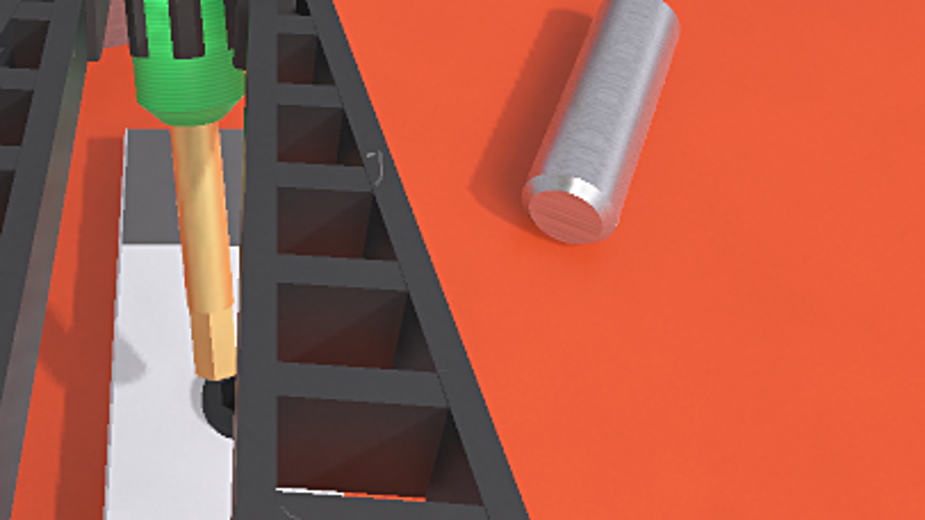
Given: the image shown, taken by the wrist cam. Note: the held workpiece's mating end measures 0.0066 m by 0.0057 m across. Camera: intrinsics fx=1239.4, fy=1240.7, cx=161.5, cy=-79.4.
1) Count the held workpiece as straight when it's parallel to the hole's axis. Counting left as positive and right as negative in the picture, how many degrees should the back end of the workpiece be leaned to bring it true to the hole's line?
-6.7°
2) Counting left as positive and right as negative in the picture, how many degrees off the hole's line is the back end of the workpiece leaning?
6.7°
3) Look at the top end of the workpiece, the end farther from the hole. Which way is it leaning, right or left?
Left
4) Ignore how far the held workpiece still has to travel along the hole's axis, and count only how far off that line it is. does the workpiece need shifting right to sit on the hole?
yes
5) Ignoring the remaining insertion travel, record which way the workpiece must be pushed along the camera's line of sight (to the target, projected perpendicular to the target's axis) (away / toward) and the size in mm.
Away, 5 mm
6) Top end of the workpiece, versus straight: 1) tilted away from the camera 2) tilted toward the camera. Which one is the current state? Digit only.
1
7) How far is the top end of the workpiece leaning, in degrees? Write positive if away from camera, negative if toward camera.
+29.9°
